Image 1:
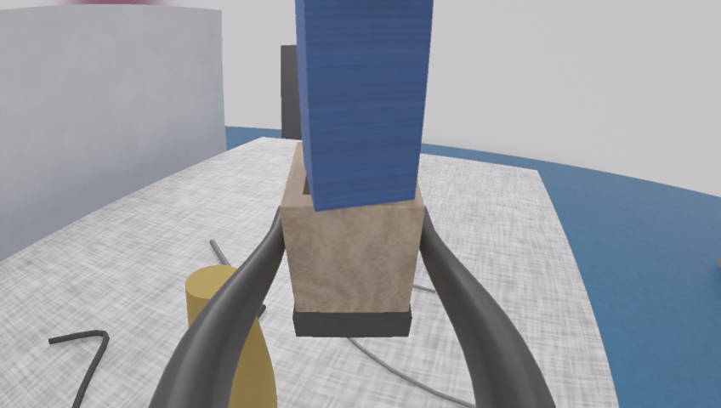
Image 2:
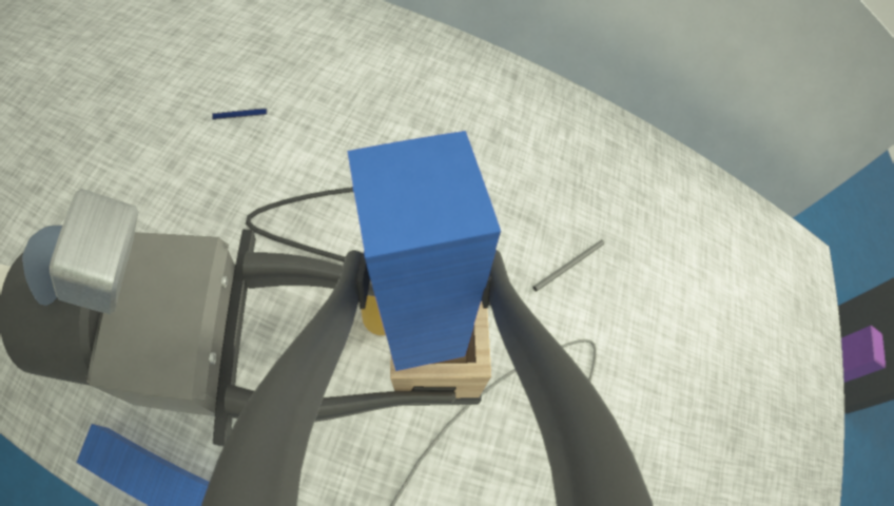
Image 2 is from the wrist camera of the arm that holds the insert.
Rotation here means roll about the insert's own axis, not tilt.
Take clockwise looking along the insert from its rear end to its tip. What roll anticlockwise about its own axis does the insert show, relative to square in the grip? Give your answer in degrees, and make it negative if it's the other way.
+12

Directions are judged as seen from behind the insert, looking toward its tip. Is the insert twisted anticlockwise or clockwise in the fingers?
Anticlockwise
